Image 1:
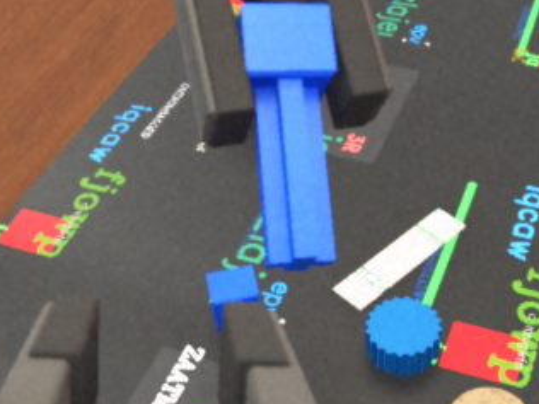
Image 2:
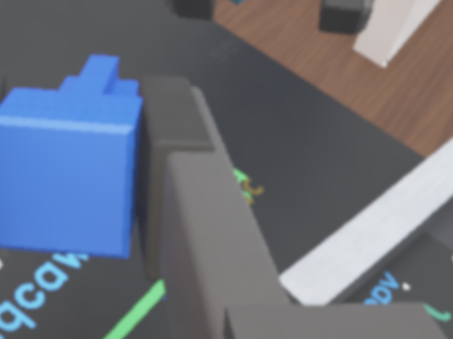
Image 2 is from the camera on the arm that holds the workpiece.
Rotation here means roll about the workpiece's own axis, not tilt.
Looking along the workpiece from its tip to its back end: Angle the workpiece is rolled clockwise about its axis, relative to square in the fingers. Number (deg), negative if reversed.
0
